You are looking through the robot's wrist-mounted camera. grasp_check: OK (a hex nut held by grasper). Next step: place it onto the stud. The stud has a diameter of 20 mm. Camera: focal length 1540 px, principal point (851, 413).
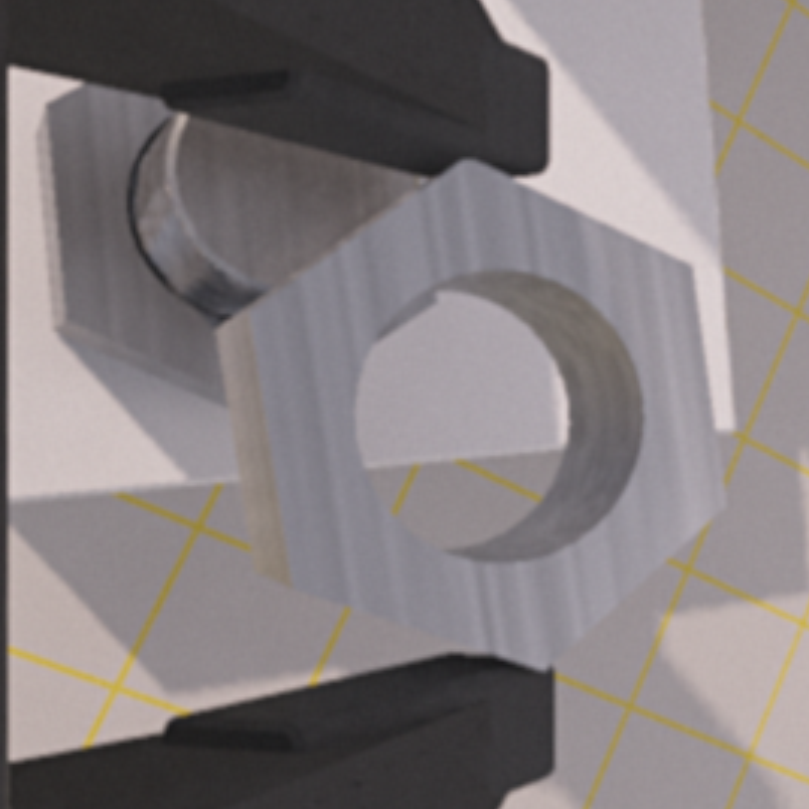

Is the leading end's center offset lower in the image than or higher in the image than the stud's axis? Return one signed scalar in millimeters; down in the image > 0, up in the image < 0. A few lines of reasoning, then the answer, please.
Leading end at (443, 420), stud at (299, 175)
Gap along the axis ≈ 2.9 mm
Pushed straight on, it lands at (434, 420)
Its miss has a component of 239.2 px down in the image
Scale that way ≈ 12.37 px/mm
Offset = 239.2 / 12.37 = 19.3 mm
So: 19.3
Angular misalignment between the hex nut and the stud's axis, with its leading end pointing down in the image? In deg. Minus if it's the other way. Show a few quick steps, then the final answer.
Leading end at (443, 420)
10 mm back along its center line: (478, 417)
If it were straight, that would be at (481, 418)
The difference has a component of 0.9 px up in the image
At about 13.3 px/mm, that's 0.9 / 13.3 = 0.1 mm
Its back end leans asin(0.1 / 10) = 1° that way, so its leading end points down in the image
So: 1
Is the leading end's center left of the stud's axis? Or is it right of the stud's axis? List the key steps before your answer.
Leading end at (443, 420), stud at (299, 175)
Gap along the axis ≈ 2.9 mm
Pushed straight on, it lands at (434, 420)
Its miss has a component of 135.8 px right
Scale that way ≈ 12.65 px/mm
Offset = 135.8 / 12.65 = 10.7 mm
So: right
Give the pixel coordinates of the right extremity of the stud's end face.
(414, 184)
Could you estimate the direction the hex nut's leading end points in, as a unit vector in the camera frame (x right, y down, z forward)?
[-0.49, 0.02, 0.87]
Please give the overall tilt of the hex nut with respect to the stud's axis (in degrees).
1 degree
